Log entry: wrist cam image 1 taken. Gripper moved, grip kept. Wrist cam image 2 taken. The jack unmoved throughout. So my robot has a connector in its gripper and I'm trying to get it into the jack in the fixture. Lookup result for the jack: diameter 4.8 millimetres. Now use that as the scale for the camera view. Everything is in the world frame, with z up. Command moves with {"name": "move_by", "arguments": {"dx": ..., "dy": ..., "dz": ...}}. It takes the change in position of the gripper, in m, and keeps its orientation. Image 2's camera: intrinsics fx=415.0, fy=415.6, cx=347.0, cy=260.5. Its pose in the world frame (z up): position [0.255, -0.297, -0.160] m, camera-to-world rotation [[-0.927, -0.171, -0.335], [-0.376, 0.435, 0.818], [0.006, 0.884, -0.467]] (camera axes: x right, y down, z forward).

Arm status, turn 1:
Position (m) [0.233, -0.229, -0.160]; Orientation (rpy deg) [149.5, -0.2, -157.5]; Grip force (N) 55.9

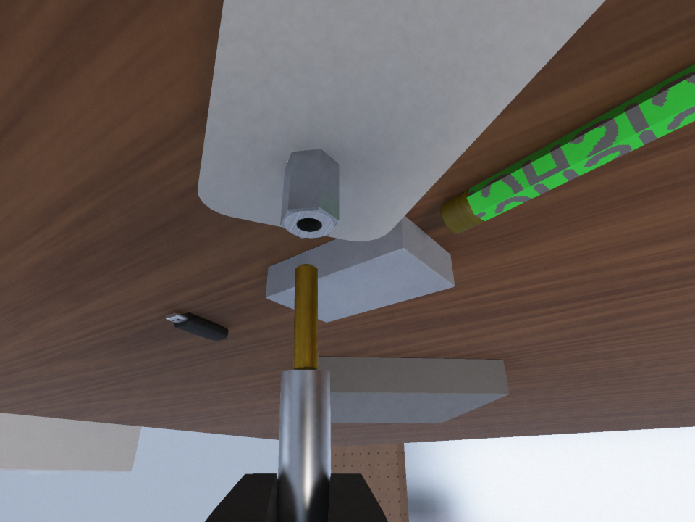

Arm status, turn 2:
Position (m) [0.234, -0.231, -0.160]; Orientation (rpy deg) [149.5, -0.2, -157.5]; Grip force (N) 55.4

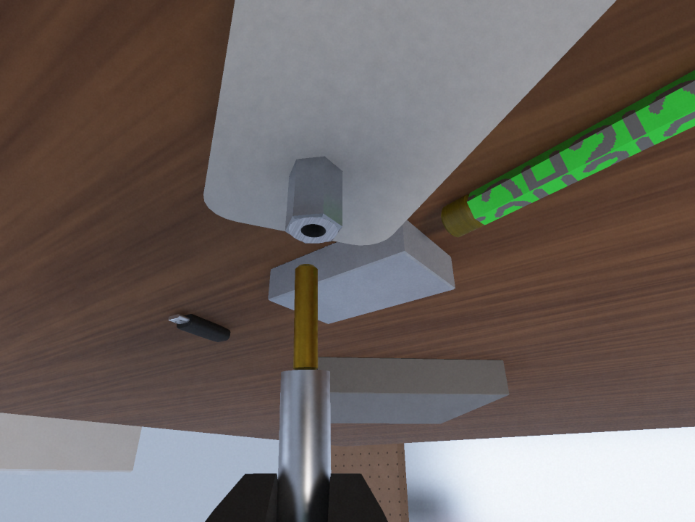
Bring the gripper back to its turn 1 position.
{"name": "move_by", "arguments": {"dx": -0.001, "dy": 0.002, "dz": 0.000}}
